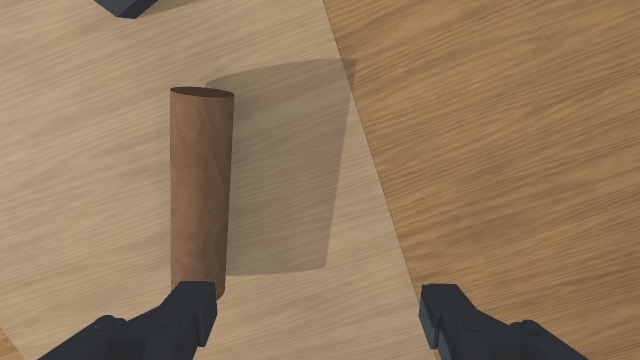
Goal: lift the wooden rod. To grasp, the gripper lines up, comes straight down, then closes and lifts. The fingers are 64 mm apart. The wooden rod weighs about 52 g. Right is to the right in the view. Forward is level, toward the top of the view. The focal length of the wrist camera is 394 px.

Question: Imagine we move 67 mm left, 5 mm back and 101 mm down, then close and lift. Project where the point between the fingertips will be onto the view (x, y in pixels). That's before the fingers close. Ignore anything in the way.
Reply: (200, 194)

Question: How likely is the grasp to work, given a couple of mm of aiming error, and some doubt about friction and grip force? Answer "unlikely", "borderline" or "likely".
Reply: likely

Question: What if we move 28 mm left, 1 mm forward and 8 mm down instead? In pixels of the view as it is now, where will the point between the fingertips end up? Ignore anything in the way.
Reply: (233, 280)

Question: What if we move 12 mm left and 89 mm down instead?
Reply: (295, 194)
